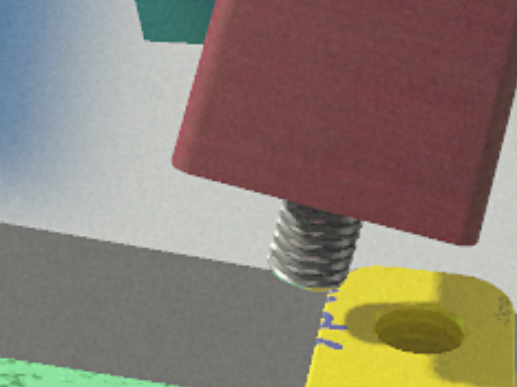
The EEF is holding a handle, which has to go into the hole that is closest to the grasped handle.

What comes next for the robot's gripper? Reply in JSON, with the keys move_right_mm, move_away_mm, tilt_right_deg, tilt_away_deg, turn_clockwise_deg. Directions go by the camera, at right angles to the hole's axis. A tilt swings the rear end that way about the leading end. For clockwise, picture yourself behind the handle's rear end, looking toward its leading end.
{"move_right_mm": 14.1, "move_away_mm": 2.1, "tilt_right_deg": -10, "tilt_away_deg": 0, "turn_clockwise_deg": 0}
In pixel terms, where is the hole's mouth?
(419, 326)
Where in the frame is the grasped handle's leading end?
(307, 270)
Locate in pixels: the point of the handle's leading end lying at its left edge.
(267, 260)
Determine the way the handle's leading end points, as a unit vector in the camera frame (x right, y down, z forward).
[-0.25, 0.90, 0.36]
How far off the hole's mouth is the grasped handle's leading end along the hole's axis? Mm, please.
7.6 mm
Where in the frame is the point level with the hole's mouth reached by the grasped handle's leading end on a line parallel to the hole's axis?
(303, 326)
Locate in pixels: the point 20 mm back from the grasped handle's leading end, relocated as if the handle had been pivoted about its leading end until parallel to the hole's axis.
(318, 114)
